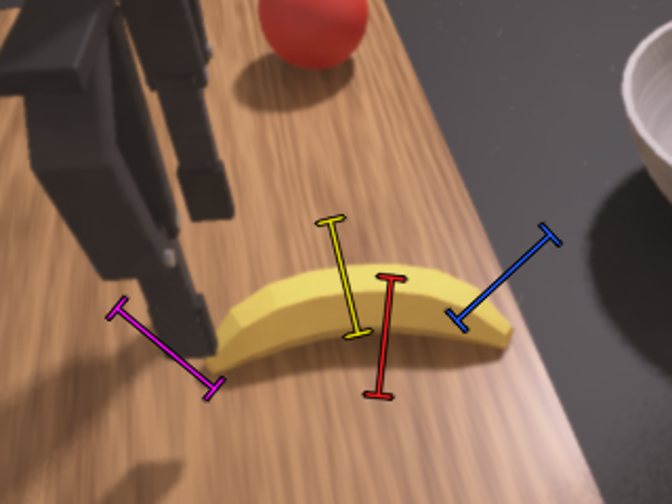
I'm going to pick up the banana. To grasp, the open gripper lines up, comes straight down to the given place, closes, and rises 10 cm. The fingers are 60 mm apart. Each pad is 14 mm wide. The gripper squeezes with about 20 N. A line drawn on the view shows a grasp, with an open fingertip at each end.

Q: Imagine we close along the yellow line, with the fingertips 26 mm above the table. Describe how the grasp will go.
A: The fingers miss it, and close on air.
